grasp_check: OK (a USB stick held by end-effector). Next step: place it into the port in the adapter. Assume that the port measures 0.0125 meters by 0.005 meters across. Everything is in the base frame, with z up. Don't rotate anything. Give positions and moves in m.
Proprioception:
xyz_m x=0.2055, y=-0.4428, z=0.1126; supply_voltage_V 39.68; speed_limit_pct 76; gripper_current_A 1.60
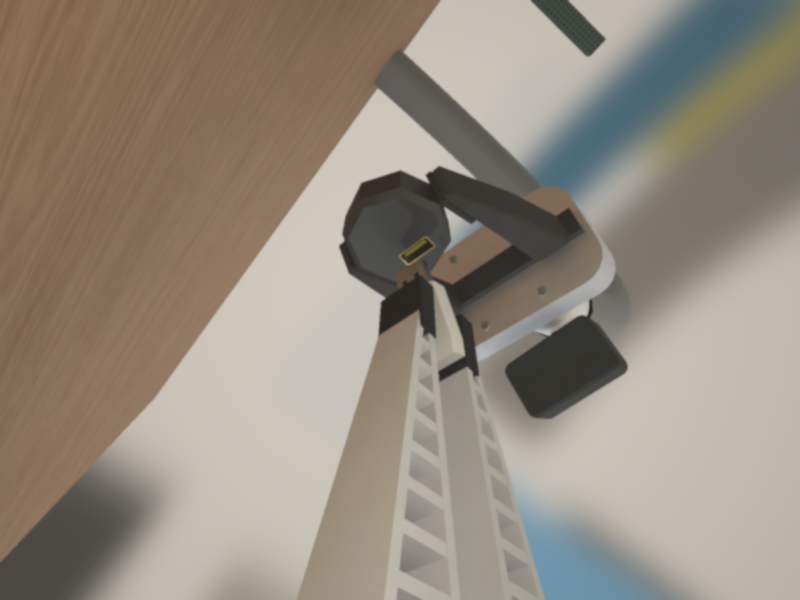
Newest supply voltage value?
39.68 V

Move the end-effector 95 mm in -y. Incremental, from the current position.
x=0.0000, y=-0.0950, z=0.0000
